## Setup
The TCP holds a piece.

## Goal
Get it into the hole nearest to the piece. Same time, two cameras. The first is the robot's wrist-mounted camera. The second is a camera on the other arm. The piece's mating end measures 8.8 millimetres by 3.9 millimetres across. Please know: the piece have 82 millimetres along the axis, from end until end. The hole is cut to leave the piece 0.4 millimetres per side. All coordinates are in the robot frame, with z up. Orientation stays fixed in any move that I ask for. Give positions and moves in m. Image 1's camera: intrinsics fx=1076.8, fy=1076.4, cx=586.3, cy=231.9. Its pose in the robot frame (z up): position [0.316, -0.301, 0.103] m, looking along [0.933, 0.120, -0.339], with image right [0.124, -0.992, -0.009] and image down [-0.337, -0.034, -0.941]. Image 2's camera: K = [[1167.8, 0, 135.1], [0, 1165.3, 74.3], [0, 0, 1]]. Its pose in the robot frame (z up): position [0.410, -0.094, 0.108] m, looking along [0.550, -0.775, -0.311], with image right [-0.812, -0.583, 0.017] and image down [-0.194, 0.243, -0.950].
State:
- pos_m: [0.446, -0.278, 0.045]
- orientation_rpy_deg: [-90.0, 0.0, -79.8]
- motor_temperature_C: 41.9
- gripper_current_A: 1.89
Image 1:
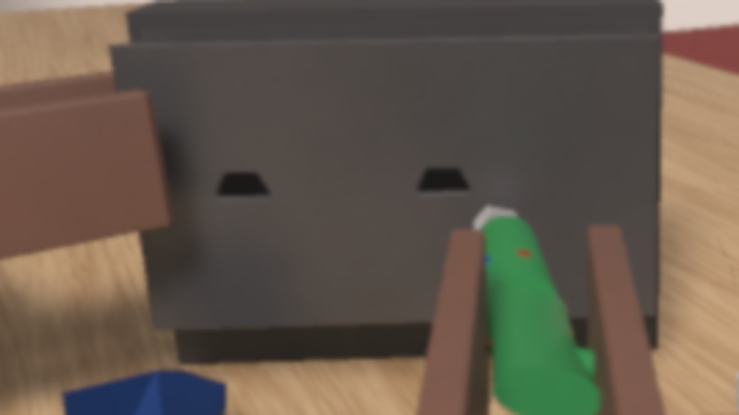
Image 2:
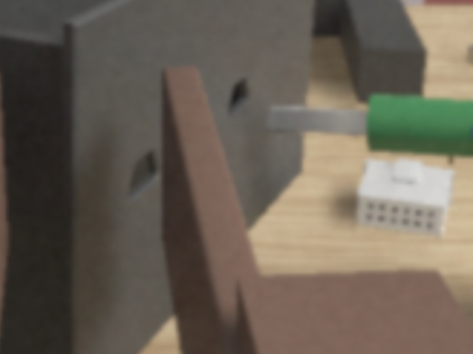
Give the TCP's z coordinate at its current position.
0.045 m
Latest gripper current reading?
1.89 A
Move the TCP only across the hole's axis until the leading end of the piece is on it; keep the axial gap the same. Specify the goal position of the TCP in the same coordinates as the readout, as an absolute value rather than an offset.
[0.444, -0.268, 0.052]
